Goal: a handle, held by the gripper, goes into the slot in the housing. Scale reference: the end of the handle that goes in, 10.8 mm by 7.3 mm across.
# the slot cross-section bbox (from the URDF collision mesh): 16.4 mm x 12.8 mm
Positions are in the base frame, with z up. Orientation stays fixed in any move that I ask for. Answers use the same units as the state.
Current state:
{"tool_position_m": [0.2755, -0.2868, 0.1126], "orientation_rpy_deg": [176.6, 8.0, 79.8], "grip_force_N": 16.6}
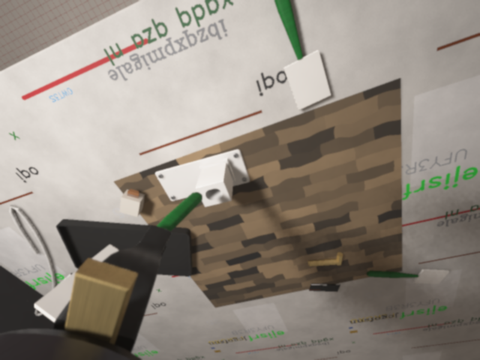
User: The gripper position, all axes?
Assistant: [0.2755, -0.2868, 0.1126]
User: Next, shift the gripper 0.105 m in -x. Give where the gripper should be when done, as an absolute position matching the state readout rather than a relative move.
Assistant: [0.1705, -0.2868, 0.1126]
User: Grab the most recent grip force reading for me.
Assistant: 16.6 N
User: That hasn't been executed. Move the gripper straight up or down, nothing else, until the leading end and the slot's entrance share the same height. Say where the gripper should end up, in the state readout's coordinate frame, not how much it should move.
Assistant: [0.2755, -0.2868, 0.0945]
